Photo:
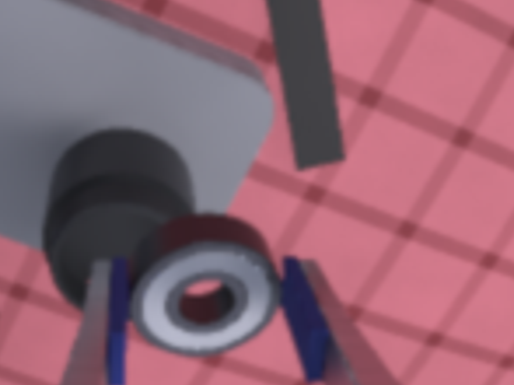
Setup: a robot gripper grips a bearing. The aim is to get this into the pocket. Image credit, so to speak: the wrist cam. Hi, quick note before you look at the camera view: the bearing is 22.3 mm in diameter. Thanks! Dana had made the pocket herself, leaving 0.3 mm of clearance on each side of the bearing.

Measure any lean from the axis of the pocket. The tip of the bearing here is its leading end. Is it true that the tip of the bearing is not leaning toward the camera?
No
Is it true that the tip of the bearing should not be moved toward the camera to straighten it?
Yes
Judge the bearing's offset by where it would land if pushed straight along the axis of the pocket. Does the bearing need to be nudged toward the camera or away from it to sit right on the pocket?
Away from it
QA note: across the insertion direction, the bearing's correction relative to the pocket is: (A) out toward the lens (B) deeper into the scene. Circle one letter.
B
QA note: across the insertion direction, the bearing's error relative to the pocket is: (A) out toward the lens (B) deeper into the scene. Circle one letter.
A
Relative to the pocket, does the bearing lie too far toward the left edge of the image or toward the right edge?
It lies too far toward the right edge.
